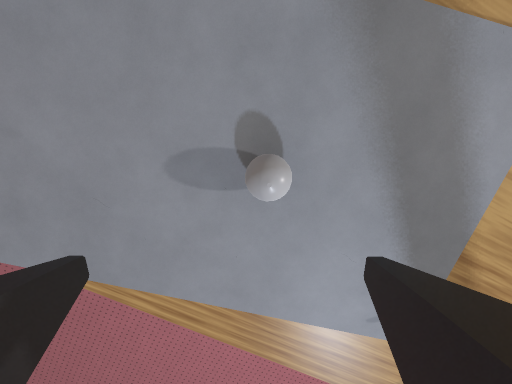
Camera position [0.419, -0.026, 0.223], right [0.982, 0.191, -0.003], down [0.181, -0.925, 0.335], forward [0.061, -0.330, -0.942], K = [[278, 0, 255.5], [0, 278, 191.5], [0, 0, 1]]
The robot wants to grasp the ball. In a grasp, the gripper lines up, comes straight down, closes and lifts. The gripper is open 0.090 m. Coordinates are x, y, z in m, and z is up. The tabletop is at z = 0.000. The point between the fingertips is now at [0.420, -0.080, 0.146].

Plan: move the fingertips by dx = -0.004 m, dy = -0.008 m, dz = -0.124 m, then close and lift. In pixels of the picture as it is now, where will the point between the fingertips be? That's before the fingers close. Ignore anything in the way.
[235, 177]

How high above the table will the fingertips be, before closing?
0.021 m

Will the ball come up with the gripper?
Yes
